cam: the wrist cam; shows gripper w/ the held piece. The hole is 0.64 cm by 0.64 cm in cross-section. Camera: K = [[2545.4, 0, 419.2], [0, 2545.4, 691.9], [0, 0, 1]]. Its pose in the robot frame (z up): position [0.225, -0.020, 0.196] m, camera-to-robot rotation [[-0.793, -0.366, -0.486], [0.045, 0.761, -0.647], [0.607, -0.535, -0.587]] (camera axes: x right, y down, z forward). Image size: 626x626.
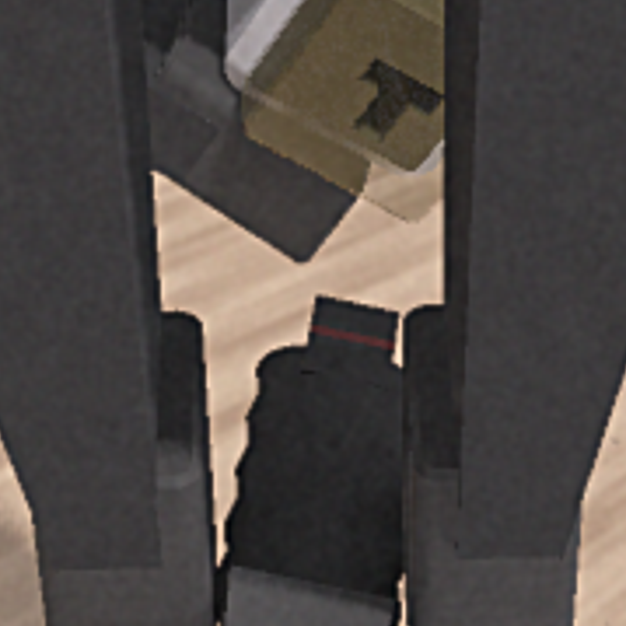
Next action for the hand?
Swing the held piece's tail end 6° right and 3° farther from the camera, pivoting on its tip. Roll it 23° clockwise, as seen from its tail end. Shift the held piece 3 mm right and 1 mm farther from the camera. Then push it straight in.
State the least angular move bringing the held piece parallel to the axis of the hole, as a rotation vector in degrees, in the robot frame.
[1, 0, 7]
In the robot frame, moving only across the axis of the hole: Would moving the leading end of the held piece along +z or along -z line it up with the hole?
+z
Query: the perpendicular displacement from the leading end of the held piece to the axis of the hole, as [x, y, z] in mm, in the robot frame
[-3.1, 0.1, 1.2]
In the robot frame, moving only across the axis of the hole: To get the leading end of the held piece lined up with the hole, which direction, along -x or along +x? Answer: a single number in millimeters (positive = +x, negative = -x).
-3
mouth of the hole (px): (387, 107)
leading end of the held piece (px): (350, 335)
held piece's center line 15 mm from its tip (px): (328, 471)
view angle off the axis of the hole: 34°
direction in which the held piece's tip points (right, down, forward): [0.08, -0.69, 0.72]
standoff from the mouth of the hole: 29 mm
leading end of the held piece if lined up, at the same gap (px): (397, 344)
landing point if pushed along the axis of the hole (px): (345, 97)
